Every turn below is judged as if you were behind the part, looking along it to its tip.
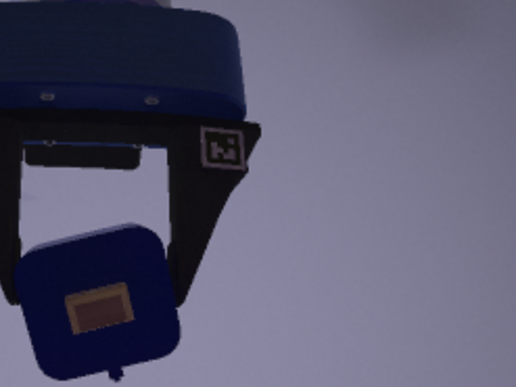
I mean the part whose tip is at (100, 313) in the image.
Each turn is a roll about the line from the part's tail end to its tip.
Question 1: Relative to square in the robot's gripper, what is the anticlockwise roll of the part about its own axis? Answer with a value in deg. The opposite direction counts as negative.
-15.0
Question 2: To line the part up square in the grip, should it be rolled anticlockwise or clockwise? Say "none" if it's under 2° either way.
Anticlockwise
